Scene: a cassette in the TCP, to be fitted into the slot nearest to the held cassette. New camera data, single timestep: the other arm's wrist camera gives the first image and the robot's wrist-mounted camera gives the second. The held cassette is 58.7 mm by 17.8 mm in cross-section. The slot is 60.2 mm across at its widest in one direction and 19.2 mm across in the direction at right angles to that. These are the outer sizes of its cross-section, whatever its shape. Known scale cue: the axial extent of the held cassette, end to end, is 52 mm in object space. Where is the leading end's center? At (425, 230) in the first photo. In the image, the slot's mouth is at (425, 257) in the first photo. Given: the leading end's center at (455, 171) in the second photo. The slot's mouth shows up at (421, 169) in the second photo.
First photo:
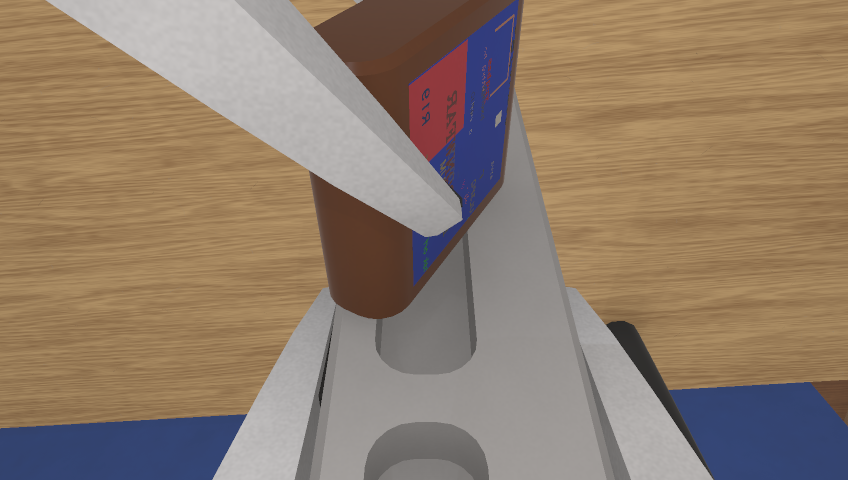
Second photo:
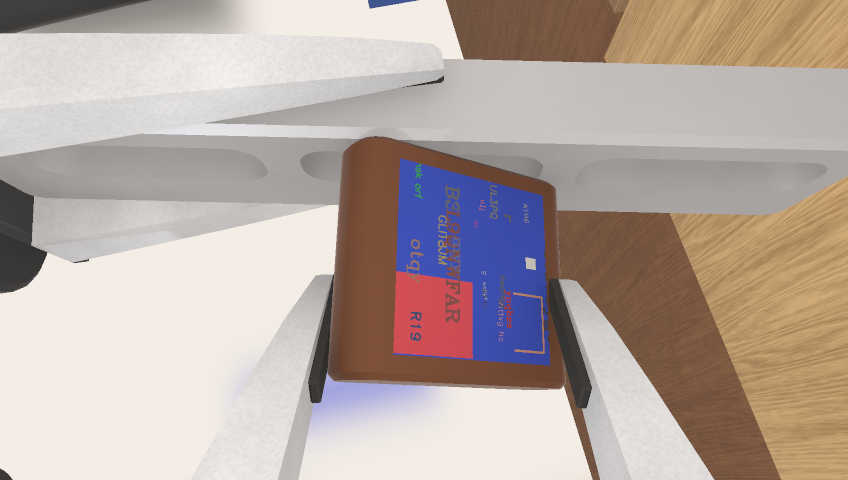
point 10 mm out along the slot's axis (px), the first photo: (425, 222)
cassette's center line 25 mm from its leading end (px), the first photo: (425, 136)
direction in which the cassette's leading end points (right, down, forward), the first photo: [0.00, 0.74, 0.67]
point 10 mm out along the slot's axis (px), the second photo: (420, 207)
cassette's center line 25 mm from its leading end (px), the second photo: (455, 268)
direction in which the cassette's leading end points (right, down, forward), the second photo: [0.02, -0.96, 0.29]
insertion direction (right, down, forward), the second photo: [0.02, -0.96, 0.28]
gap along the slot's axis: 0.2 mm
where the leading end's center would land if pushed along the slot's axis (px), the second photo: (455, 170)
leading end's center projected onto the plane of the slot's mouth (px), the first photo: (425, 231)
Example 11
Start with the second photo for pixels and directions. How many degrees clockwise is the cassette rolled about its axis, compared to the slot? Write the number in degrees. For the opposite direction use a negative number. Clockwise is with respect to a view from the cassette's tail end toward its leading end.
30
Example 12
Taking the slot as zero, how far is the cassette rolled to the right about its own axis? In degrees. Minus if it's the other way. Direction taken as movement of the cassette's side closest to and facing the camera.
30
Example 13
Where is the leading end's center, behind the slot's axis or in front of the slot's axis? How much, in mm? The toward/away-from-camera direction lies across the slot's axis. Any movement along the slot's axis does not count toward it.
behind, 0.3 mm
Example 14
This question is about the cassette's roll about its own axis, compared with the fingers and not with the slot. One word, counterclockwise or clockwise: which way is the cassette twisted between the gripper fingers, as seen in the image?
clockwise
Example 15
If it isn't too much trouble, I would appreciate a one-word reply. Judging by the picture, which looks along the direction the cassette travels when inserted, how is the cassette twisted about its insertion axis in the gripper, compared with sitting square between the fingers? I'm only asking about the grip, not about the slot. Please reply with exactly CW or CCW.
CW
